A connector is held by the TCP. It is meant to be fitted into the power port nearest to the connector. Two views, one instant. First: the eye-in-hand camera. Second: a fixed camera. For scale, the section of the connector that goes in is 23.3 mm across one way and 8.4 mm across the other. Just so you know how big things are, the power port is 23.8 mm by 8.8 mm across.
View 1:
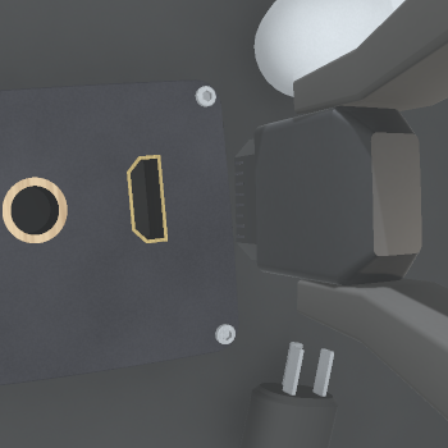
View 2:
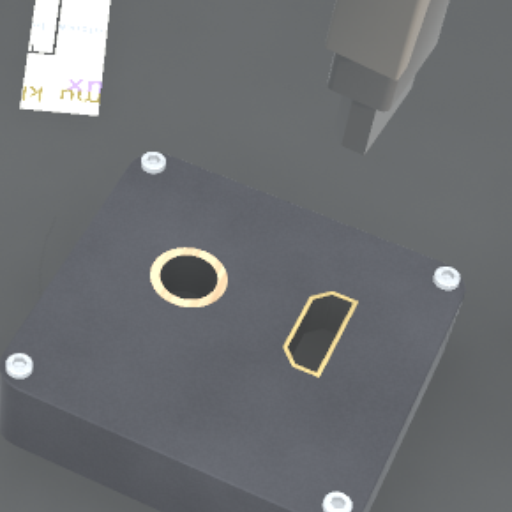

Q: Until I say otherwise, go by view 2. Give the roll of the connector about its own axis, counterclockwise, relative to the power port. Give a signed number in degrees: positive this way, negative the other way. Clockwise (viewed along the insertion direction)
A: -4

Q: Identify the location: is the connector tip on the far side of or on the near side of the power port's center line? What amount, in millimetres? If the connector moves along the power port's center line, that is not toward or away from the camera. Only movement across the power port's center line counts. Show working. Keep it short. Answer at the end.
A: View 2: tip at (369, 114), power port at (317, 330)
View 1: tip at (254, 199), power port at (146, 199)
Let g be the gap along the axis, d the offset away from view 2's camera, and s the offset to the right in view 2
s ≈ -1.5 mm
In view 2 it looks 45.3 mm out along the axis: 0.63 g + 0.77 d = 45.3
In view 1 it looks 0.2 mm across the axis (down is positive): -0.97 d - 0.26 s = 0.2
Solving: g = 71.7 mm, d = 0.2 mm
=> Far side, 0.2 mm

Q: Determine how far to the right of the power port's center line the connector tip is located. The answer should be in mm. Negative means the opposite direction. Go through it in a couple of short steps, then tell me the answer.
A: Tip at (369, 114), power port at (317, 330)
Gap along the axis ≈ 71.4 mm
Pushed straight in, it lands at (311, 327)
Its miss has a component of 6.4 px left
Scale that way ≈ 4.28 px/mm
Offset = 6.4 / 4.28 = 1.5 mm
=> -1.5
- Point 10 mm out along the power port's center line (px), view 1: (158, 199)
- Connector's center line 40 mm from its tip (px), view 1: (378, 194)
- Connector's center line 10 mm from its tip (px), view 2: (378, 78)
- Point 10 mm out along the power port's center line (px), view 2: (324, 303)
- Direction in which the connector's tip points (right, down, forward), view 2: [-0.03, 0.63, 0.78]
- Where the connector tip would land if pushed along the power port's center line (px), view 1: (142, 200)
